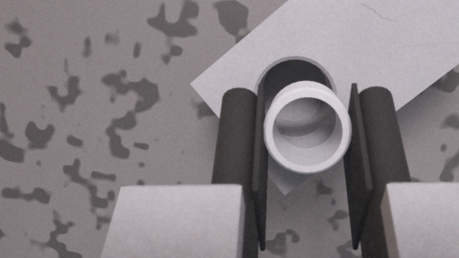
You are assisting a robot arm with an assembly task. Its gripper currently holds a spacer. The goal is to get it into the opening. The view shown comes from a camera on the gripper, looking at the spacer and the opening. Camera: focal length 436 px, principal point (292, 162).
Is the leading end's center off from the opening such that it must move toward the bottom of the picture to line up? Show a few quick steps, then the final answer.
Leading end at (305, 119), opening at (295, 99)
Gap along the axis ≈ 1.4 mm
Pushed straight in, it lands at (305, 118)
Its miss has a component of 18.9 px toward the bottom of the picture
Scale that way ≈ 4.46 px/mm
Offset = 18.9 / 4.46 = 4.2 mm
Final answer: no
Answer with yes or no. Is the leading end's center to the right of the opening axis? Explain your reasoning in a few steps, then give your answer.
Leading end at (305, 119), opening at (295, 99)
Gap along the axis ≈ 1.4 mm
Pushed straight in, it lands at (305, 118)
Its miss has a component of 10.8 px to the right
Scale that way ≈ 4.47 px/mm
Offset = 10.8 / 4.47 = 2.4 mm
Final answer: yes
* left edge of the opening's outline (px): (256, 99)
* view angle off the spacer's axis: 10 degrees
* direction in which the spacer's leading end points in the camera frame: [0.01, -0.27, 0.96]
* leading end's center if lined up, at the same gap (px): (295, 100)
